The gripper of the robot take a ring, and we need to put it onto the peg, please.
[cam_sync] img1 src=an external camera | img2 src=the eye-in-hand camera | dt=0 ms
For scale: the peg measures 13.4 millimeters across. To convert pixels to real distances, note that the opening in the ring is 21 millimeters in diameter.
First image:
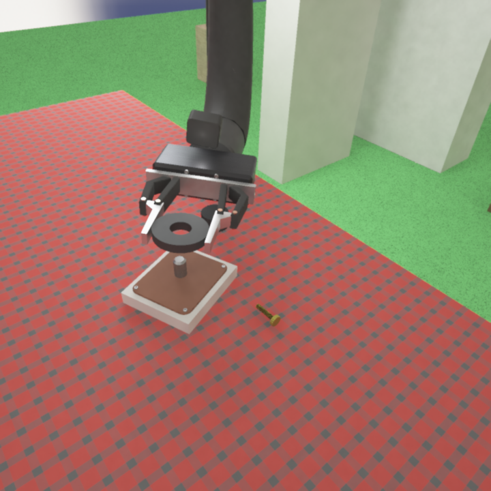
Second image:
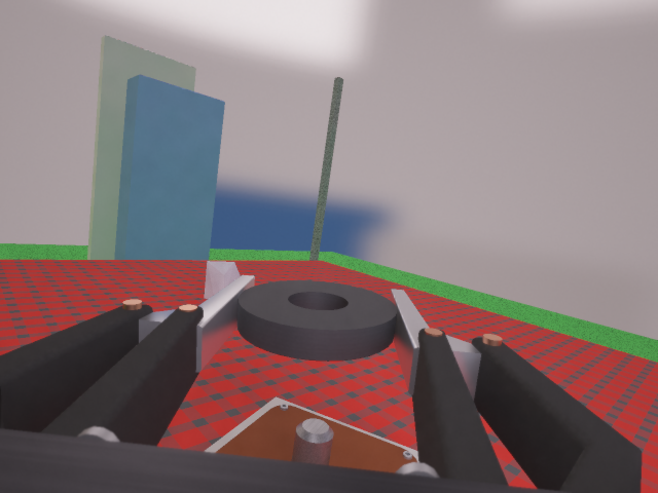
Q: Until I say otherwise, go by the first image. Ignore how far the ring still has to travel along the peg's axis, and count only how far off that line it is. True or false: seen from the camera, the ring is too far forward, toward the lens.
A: True

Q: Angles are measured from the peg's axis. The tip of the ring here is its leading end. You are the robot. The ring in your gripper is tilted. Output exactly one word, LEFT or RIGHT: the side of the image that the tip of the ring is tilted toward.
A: LEFT

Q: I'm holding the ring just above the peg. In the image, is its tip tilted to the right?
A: No

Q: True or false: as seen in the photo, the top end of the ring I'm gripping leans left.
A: False

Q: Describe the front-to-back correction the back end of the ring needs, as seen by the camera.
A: Leaning toward the camera

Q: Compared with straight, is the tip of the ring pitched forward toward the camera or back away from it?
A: The tip is pitched forward toward the camera.

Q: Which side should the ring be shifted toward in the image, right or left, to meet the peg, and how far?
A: Left, 3.4 mm
